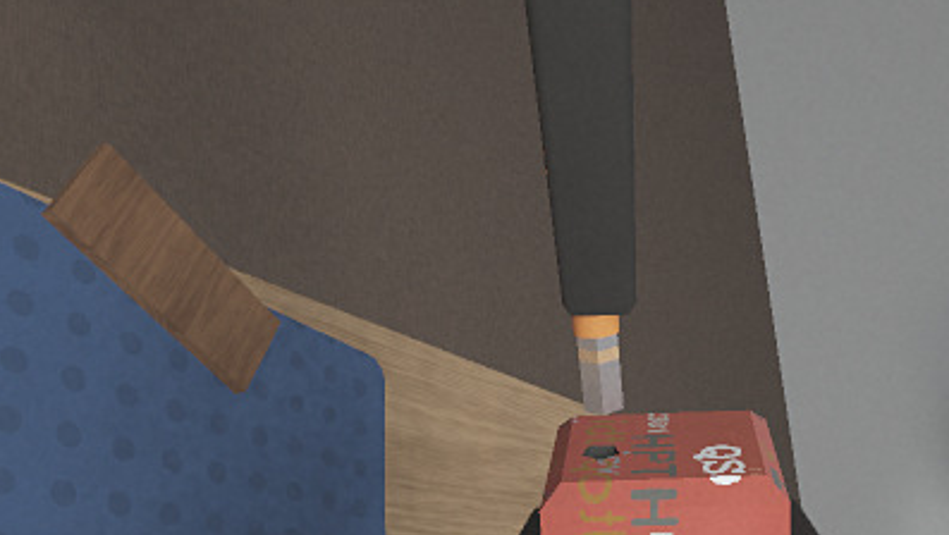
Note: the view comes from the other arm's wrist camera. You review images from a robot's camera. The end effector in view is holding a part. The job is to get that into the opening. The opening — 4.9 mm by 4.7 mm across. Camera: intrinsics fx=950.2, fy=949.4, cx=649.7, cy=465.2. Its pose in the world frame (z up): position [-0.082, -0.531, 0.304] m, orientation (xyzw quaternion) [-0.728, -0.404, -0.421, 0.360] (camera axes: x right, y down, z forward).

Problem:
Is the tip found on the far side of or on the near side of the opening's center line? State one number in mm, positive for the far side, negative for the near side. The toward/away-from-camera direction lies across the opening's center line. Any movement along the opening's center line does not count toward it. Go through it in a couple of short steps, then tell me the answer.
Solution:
Tip at (604, 408), opening at (600, 451)
Gap along the axis ≈ 7.0 mm
Pushed straight in, it lands at (607, 461)
Its miss has a component of 10.0 px to the near side
Scale that way ≈ 3.31 px/mm
Offset = 10.0 / 3.31 = 3.0 mm
Final answer: -3.0
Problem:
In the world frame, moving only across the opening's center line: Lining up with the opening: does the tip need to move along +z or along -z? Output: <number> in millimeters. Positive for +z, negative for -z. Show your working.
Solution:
Move right ≈ -0.8 mm, along [0.28, 0.35, 0.89]
Move to the far side ≈ 3.0 mm, along [-0.10, 0.94, -0.34]
z: -0.8 × 0.89 + 3.0 × -0.34 = -1.7 mm
Final answer: -1.7
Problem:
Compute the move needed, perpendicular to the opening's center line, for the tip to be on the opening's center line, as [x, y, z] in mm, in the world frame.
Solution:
[-0.5, 2.6, -1.7]
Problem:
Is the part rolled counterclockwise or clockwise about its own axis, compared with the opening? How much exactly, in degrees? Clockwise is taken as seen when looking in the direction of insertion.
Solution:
Unclear from this view: somewhere between 14° clockwise and 16° counterclockwise. A closer look or another angle would help.
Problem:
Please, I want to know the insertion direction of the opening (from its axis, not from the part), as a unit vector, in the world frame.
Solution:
[0.96, 0.00, -0.30]
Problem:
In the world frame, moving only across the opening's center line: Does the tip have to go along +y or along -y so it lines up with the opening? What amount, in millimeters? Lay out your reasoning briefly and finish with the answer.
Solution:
Move right ≈ -0.8 mm, along [0.28, 0.35, 0.89]
Move to the far side ≈ 3.0 mm, along [-0.10, 0.94, -0.34]
y: -0.8 × 0.35 + 3.0 × 0.94 = 2.5 mm
Final answer: +y, 2.5 mm
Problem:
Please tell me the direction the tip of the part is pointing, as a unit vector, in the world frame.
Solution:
[0.96, 0.01, -0.27]
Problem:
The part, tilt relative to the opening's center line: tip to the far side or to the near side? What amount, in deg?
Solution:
0°
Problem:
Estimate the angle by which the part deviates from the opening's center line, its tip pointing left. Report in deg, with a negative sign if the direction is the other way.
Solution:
-2
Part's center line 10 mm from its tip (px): (596, 327)
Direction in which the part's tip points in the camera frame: [0.07, 0.90, 0.42]
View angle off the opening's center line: 66°
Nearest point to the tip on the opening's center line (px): (597, 399)
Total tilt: 2°
